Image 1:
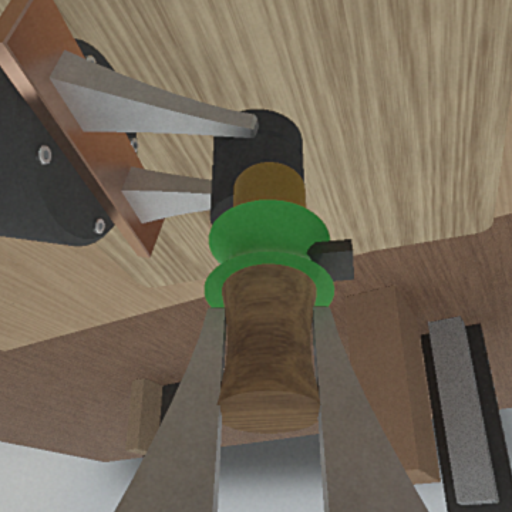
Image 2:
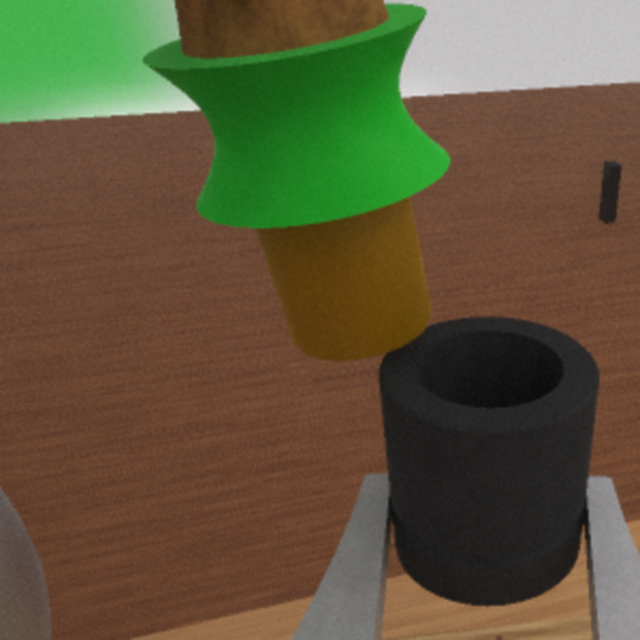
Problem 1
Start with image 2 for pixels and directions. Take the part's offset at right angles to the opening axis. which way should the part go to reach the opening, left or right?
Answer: right
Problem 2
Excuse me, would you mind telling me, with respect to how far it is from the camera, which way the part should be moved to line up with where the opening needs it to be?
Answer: Nearer the camera
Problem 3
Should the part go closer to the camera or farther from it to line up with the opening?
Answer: Closer
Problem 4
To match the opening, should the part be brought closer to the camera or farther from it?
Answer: Closer
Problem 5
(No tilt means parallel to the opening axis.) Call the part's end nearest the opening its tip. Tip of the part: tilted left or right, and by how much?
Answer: Right by 8°
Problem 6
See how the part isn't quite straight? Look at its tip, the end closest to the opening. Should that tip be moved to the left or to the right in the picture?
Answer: Left
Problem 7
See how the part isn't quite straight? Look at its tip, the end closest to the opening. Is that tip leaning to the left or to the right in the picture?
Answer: Right
